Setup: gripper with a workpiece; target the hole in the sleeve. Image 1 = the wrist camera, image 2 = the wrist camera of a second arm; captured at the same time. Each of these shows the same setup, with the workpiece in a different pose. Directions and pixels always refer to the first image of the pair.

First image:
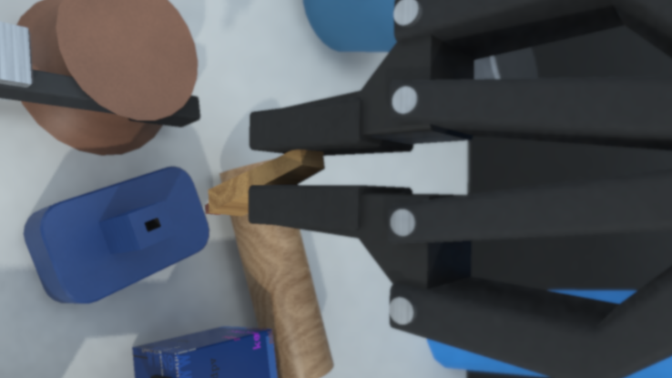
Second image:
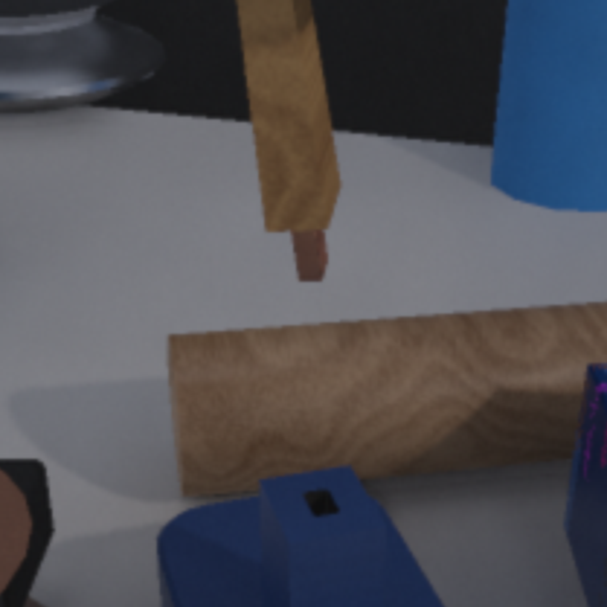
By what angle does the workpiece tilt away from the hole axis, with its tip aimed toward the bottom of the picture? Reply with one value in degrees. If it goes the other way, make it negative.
+8.1

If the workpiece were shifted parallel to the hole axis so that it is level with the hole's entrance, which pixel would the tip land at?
(162,221)

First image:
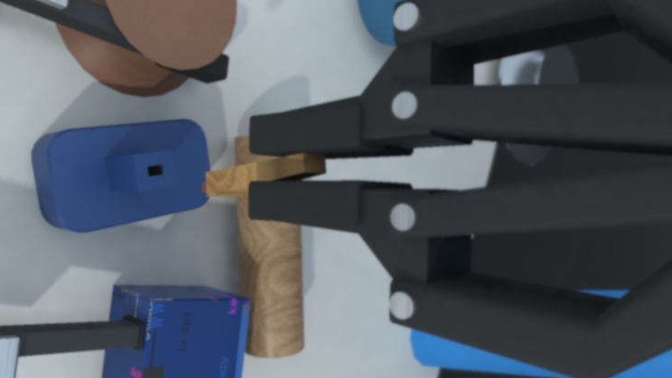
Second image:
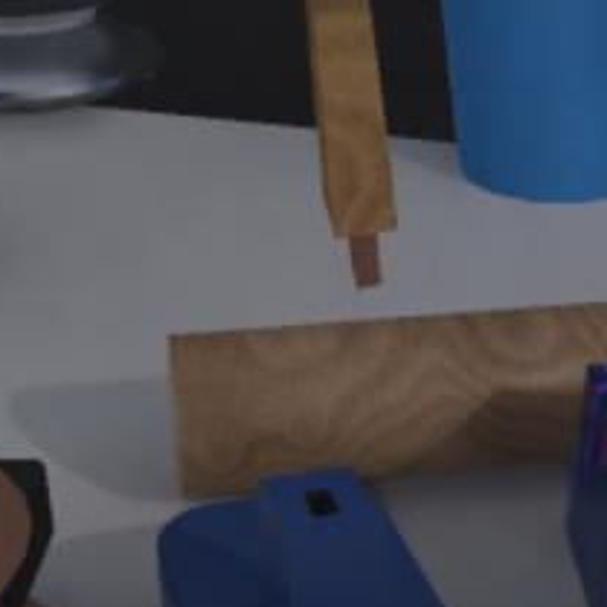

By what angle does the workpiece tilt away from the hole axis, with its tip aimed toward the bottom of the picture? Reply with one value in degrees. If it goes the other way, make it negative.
+7.7

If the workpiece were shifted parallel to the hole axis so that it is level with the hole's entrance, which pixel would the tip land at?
(162,186)

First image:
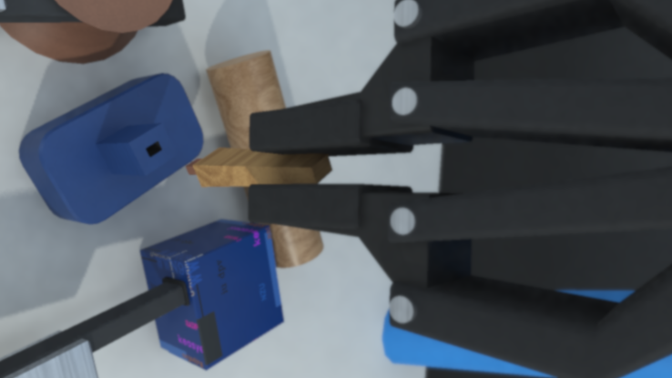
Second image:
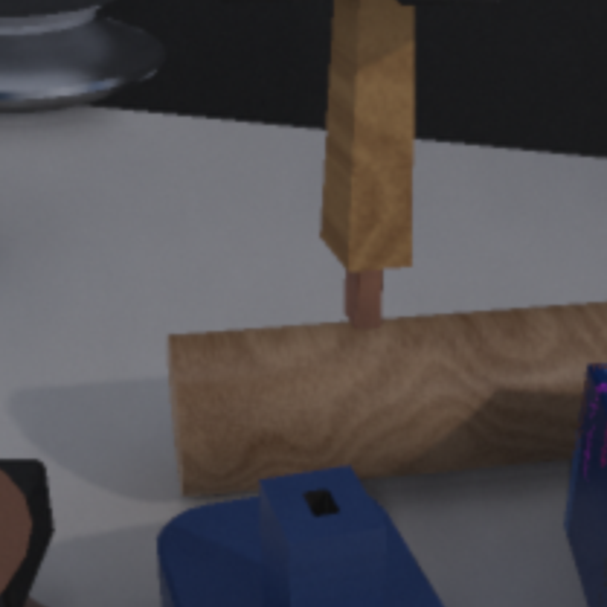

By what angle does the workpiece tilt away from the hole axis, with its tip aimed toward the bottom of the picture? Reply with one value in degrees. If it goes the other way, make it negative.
+0.2

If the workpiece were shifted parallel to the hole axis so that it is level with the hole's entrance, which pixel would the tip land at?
(142,165)

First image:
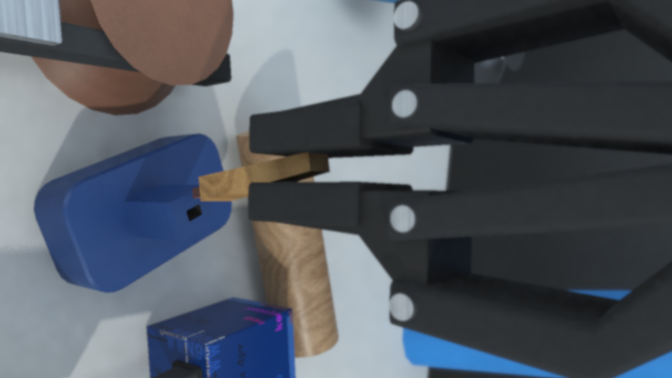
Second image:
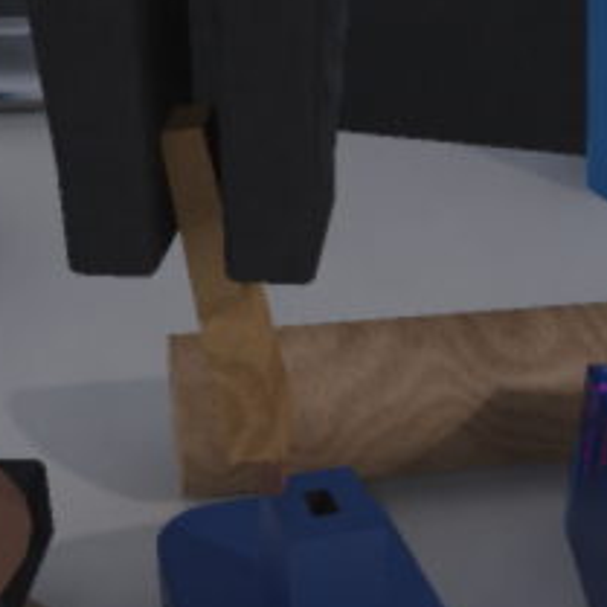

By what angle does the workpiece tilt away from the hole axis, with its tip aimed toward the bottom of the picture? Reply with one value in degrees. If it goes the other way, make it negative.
+9.2

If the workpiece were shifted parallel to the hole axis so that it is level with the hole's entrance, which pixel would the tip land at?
(193,193)
